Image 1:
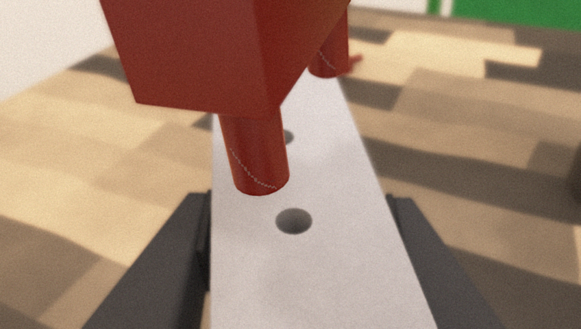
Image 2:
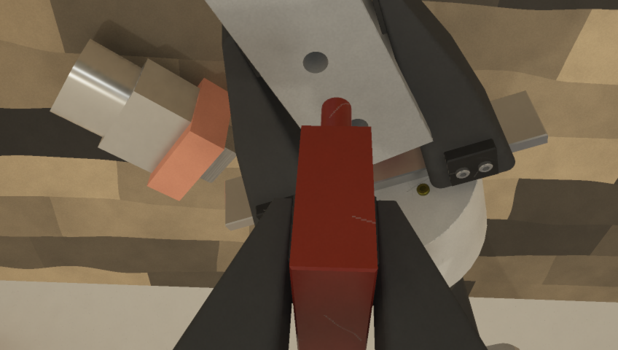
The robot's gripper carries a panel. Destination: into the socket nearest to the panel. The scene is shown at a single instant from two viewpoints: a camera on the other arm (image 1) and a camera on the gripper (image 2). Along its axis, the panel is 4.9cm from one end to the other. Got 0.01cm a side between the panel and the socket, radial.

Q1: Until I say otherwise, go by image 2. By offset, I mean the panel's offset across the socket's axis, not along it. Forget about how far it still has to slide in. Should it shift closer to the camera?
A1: No

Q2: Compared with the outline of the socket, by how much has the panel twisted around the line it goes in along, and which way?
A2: Clockwise, 27°.

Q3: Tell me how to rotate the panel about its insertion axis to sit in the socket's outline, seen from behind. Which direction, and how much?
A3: Counterclockwise, 27 degrees

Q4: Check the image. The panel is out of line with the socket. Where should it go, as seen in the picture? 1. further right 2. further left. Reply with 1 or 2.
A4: 1

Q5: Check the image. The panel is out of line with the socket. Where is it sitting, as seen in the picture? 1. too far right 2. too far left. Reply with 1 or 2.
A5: 2

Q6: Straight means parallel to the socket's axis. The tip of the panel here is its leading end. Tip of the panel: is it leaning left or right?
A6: Right.

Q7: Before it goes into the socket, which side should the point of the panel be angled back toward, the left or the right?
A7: It should be angled back toward the left.

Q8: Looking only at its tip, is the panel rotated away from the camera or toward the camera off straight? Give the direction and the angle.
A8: Toward the camera, 2°
